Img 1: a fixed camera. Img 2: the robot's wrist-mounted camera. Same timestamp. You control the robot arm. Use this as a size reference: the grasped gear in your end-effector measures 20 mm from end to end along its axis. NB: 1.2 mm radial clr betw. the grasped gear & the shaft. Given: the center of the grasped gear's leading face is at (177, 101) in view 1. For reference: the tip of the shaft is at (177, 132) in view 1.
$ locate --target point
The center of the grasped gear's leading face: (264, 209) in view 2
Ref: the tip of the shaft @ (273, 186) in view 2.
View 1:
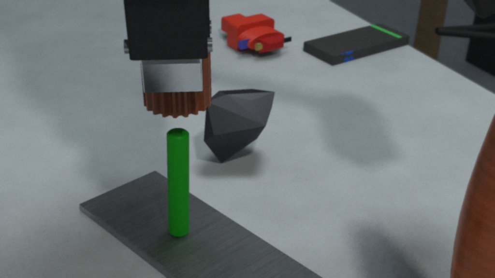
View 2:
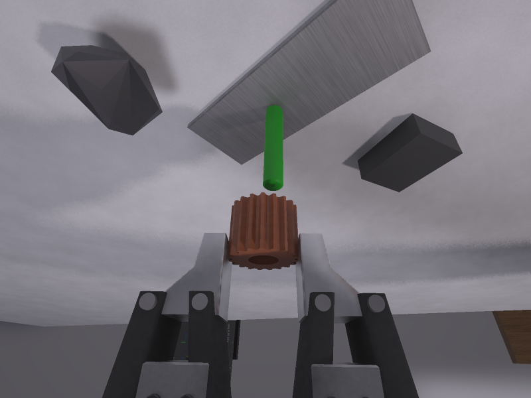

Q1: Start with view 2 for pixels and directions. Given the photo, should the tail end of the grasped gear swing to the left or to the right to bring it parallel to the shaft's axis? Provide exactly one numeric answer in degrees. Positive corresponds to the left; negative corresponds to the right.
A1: 1
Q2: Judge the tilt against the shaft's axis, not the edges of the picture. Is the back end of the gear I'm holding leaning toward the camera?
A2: No.
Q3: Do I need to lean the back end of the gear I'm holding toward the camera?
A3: Yes.
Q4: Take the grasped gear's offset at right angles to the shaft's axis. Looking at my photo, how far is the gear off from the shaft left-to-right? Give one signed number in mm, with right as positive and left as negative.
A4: -3.3 mm
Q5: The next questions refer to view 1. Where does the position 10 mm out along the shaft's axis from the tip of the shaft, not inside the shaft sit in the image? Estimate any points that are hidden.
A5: (177, 109)
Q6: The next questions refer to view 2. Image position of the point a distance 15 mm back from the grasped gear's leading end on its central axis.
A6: (263, 245)
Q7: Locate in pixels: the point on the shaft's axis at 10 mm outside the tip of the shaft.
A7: (272, 206)
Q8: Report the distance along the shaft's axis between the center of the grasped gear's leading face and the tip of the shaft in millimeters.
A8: 11.3 mm
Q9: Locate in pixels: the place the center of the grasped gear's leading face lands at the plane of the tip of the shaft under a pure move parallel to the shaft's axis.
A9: (265, 186)
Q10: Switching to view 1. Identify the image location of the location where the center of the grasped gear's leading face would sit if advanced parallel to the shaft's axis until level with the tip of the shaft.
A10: (178, 128)
